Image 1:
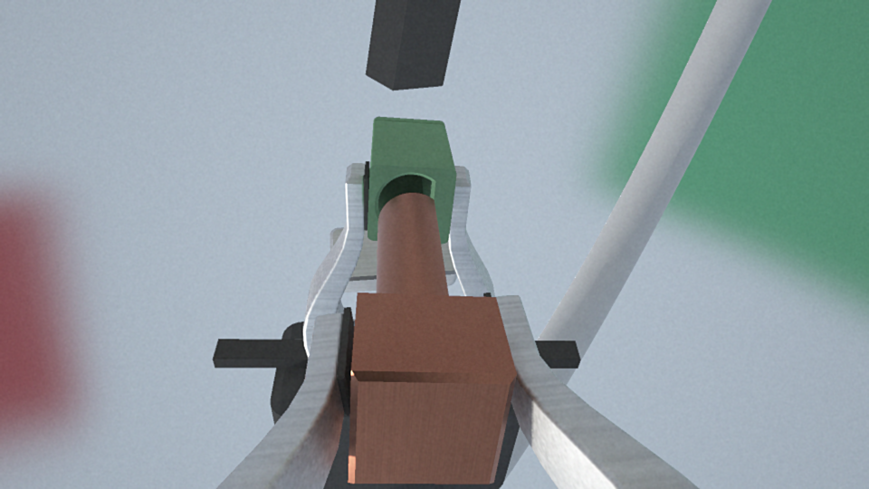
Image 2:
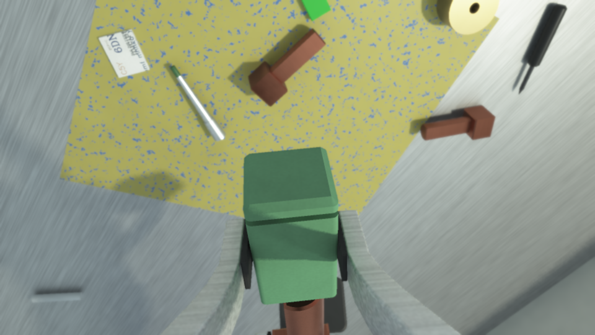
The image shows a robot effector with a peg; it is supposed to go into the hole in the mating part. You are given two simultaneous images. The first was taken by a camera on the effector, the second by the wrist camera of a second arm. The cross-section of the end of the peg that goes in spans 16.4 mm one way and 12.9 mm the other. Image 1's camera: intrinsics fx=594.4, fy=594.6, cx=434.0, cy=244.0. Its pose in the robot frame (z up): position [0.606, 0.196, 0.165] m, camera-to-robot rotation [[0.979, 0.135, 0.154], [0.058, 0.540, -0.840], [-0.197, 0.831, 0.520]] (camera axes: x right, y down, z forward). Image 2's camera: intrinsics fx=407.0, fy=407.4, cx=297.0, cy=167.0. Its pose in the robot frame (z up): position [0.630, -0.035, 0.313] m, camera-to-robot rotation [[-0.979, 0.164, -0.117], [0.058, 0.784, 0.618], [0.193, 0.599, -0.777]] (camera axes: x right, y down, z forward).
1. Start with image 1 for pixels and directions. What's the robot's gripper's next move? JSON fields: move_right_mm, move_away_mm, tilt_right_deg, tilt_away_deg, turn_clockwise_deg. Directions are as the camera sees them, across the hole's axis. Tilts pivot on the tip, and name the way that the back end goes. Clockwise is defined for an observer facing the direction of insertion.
{"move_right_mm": 0.0, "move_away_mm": 0.0, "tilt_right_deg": 0, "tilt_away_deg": 0, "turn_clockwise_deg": 0}
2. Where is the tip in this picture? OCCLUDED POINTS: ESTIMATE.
(412, 222)
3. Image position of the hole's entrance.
(410, 205)
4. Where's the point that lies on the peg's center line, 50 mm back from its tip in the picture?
(423, 363)
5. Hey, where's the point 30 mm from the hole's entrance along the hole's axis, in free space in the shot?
(415, 270)
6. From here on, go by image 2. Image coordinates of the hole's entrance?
(295, 268)
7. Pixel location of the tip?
(297, 285)
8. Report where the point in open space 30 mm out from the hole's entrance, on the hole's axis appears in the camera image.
(300, 321)
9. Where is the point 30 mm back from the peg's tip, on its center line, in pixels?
(301, 333)
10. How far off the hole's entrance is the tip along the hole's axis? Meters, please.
0.009 m
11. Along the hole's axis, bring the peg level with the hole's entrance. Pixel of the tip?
(295, 268)
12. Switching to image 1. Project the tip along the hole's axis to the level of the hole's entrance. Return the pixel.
(411, 205)
